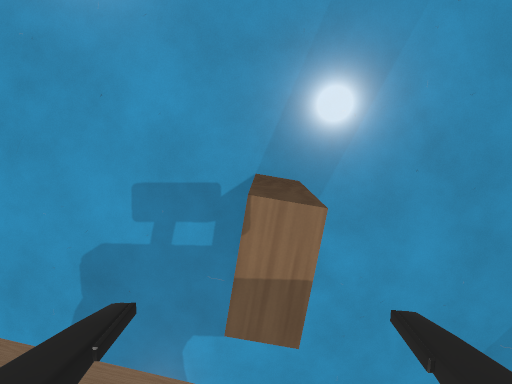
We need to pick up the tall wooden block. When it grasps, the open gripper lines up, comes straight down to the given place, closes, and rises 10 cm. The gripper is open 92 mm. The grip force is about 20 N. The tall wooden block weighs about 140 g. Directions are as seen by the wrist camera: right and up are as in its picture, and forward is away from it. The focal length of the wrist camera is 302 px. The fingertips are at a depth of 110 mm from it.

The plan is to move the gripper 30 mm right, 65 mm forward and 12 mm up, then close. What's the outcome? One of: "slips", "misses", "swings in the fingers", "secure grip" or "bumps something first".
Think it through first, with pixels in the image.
Open fingertips: (231, 244) and (391, 248)
Their height above the table: 61 mm
Way in: clear.
The fingers overlap it by 46 mm from their tips.
Width at the pads: 44 mm
Once gripped, the pads press on it head-on.
Weight: about 140 g
Center of mass: (271, 238), 2 mm horizontally from the middle of where it's gripped
The pads can hold that.
Answer: secure grip

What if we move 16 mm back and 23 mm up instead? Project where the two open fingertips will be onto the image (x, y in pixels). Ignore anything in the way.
(116, 253) and (413, 261)
